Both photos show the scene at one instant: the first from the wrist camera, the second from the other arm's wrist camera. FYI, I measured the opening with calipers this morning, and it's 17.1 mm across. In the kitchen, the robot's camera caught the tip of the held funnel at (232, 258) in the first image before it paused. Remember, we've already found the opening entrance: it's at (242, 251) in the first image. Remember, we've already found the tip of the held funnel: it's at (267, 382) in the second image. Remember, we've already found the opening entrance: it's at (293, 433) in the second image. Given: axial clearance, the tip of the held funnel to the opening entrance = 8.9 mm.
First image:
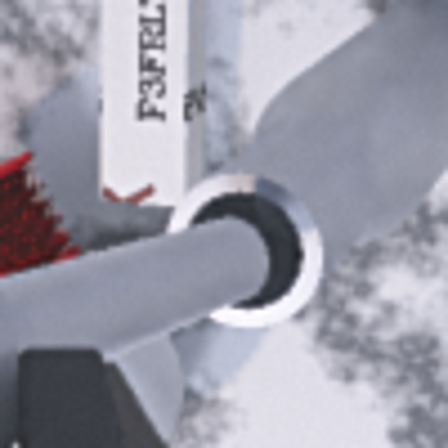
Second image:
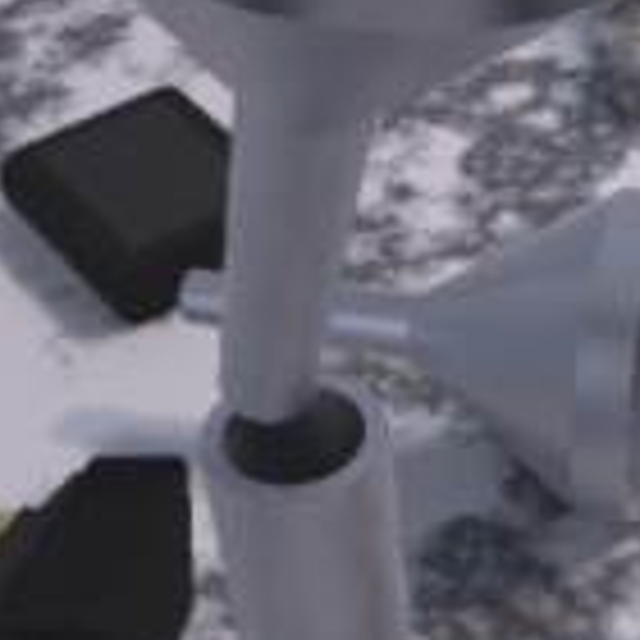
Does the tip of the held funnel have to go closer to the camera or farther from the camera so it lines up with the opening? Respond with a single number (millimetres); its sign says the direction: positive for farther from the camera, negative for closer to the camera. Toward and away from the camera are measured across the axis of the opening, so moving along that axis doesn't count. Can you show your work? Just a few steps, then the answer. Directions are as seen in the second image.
The second image: leading end at (267, 382), opening at (293, 433)
The first image: leading end at (232, 258), opening at (242, 251)
Let g be the gap along the axis, d the offset away from the second image's camera, and s the offset to the right in the second image
s ≈ -2.0 mm
In the second image it looks 6.2 mm out along the axis: 0.73 g + 0.69 d = 6.2
In the first image it looks -0.3 mm across the axis (down is positive): 1.0 d - 0.05 s = -0.3
Solving: g = 8.9 mm, d = -0.4 mm
So: 0.4

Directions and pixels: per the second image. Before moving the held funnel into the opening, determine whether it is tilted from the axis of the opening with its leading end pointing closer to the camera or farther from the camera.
Farther

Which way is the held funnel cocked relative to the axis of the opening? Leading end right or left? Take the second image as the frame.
Left
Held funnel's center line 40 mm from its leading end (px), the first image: (39, 327)
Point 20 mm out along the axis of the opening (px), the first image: (198, 295)
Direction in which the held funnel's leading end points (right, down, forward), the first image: [0.67, -0.23, 0.71]
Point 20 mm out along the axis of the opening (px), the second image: (272, 302)
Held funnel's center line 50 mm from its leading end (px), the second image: (310, 70)
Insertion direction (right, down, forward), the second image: [0.05, 0.72, 0.69]
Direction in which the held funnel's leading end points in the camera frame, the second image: [-0.17, 0.56, 0.81]
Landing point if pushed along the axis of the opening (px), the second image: (276, 438)
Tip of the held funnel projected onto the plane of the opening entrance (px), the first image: (251, 240)

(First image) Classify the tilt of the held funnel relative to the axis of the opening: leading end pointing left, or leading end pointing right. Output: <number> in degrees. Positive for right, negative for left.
17

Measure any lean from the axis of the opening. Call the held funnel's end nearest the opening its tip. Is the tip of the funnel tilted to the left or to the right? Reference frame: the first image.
The tip is tilted to the right.
